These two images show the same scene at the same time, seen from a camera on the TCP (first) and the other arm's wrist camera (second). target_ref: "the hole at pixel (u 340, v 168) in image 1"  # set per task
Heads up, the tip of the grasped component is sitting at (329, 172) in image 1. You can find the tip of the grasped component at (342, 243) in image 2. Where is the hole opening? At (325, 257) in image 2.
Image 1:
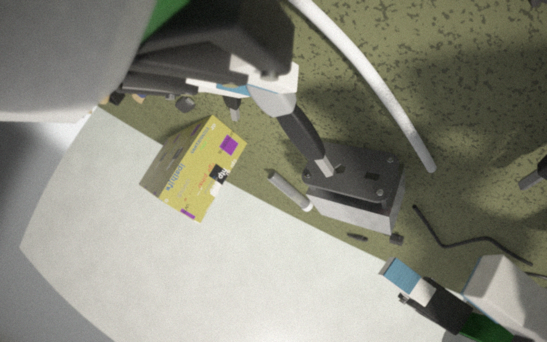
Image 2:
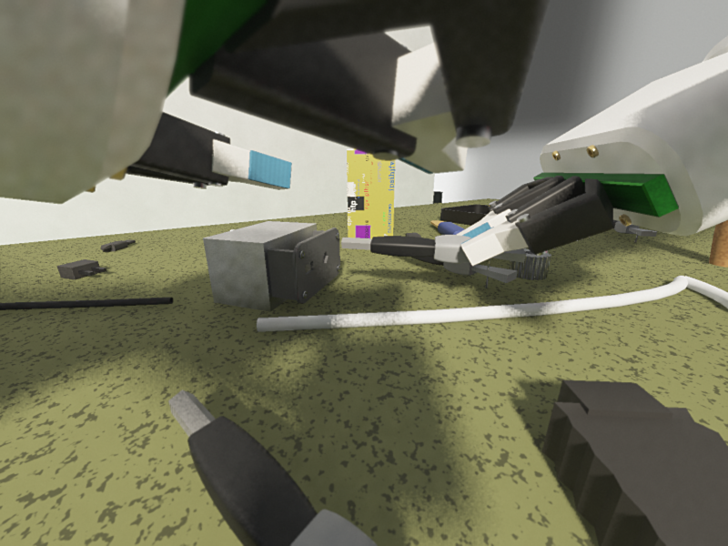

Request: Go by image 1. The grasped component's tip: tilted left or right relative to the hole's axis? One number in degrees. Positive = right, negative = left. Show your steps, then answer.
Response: Tip at (329, 172)
50 mm back along its center line: (285, 109)
If it were straight, that would be at (295, 110)
The difference has a component of 8.8 px left
At about 2.41 px/mm, that's 8.8 / 2.41 = 3.7 mm
Its rear end leans asin(3.7 / 50) = 4° that way, so its tip points right
So: 4
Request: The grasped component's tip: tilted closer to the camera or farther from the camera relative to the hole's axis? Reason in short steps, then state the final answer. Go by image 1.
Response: If it were straight, the grasped component would be seen about 35° from end-on
It's seen about 40° from end-on
Its rear end leans 40 - 35 = 5° farther from the camera, so its tip points closer to the camera
So: Closer
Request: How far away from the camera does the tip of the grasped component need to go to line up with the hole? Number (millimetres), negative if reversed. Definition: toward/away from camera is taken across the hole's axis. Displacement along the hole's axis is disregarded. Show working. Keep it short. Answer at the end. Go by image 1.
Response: Image 1: tip at (329, 172), hole at (340, 168)
Image 2: tip at (342, 243), hole at (325, 257)
Let g be the gap along the axis, d the offset away from image 1's camera, and s the offset to the right in image 1
s ≈ -6.8 mm
In image 1 it looks 0.5 mm out along the axis: 0.57 g + 0.82 d + 0.03 s = 0.5
In image 2 it looks 9.1 mm out along the axis: 0.91 g + 0.36 d - 0.2 s = 9.1
Solving: g = 11.3 mm, d = -7.0 mm
So: 7.0
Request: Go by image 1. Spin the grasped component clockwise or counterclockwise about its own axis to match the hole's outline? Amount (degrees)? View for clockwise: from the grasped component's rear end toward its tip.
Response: Can't tell exactly from this view: somewhere between 21° clockwise and 7° counterclockwise. I'd look again from closer, or from another side.
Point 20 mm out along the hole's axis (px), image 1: (331, 149)
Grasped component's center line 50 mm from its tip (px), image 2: (432, 247)
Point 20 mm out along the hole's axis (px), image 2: (357, 260)
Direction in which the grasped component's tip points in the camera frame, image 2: [-0.97, -0.07, 0.21]
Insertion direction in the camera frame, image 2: [-0.94, -0.09, 0.31]
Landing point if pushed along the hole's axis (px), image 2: (324, 241)
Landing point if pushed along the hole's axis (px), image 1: (334, 182)
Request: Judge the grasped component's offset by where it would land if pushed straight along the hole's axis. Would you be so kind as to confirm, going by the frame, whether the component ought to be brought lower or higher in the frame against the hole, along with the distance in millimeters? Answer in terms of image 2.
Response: Lower, 9.3 mm
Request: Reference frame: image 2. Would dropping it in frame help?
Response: Yes
